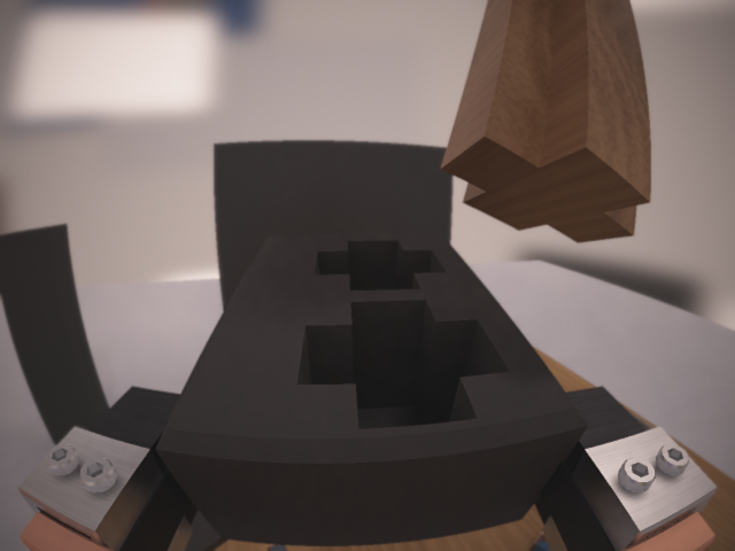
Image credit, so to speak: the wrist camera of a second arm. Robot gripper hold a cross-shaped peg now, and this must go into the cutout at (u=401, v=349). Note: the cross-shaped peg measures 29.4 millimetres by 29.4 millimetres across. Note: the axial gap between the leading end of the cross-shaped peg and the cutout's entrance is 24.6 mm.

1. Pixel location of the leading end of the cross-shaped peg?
(543, 200)

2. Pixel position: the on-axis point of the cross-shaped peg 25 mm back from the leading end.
(559, 79)

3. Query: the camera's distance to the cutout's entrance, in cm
5.4 cm

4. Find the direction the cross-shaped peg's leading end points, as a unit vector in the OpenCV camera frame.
[-0.32, 0.94, -0.08]

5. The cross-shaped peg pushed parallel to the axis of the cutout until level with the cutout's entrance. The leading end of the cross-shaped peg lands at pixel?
(513, 341)

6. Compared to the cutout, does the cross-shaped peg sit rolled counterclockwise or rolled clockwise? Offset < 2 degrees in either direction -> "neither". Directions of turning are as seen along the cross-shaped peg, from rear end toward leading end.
counterclockwise

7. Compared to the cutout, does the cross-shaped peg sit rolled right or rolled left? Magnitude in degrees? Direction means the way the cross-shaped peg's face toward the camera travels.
3 degrees right

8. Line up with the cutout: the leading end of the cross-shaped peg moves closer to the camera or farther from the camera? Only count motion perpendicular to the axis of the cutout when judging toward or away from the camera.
closer

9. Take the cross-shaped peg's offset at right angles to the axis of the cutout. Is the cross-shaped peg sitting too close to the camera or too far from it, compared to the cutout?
Too far

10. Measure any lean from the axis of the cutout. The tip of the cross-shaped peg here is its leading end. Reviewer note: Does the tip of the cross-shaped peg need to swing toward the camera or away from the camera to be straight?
The tip needs to swing 34° away from the camera.

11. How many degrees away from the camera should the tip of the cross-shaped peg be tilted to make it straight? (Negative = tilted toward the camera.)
34°

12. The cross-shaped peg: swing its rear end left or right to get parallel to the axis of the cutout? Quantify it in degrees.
8 degrees left
